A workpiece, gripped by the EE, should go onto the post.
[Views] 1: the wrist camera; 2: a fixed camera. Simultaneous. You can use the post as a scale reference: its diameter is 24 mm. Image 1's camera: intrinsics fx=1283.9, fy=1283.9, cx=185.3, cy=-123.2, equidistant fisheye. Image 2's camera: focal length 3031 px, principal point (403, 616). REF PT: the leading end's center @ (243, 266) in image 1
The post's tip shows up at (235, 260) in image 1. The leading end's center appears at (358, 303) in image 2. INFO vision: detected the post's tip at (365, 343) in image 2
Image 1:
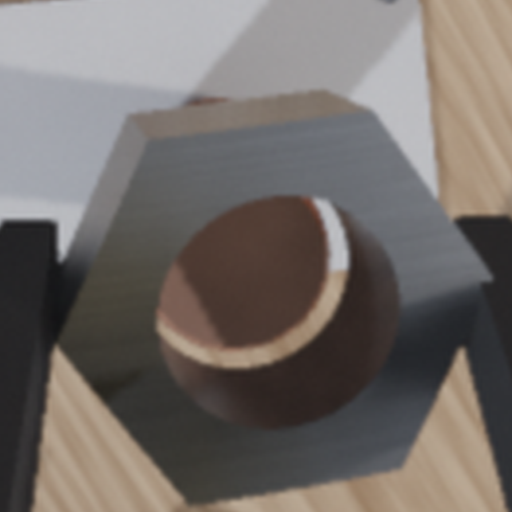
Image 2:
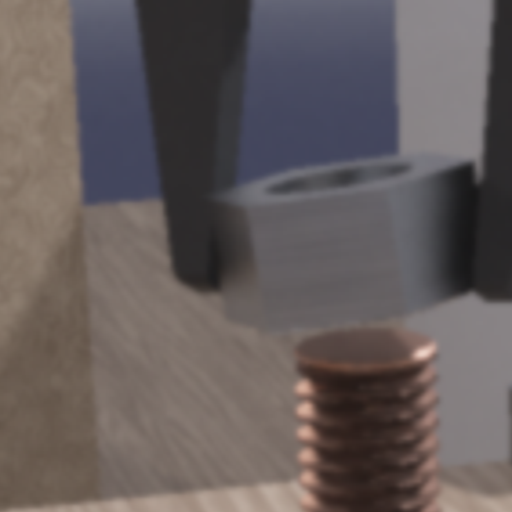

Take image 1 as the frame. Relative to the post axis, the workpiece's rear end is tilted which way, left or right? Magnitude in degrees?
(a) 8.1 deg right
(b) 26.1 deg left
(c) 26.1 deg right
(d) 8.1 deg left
a
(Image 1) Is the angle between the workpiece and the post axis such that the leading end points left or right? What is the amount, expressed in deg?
Left, 8.1 deg
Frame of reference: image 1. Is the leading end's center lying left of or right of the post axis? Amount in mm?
Right, 0.6 mm
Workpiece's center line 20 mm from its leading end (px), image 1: (280, 314)
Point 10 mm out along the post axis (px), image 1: (238, 279)
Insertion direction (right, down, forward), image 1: [0.00, 0.08, 1.00]
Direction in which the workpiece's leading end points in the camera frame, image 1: [-0.14, 0.06, 0.99]
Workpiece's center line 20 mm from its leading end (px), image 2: (338, 181)
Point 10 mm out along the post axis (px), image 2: (363, 283)
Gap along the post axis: 6.9 mm
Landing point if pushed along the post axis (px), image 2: (360, 344)
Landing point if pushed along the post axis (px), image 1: (240, 254)
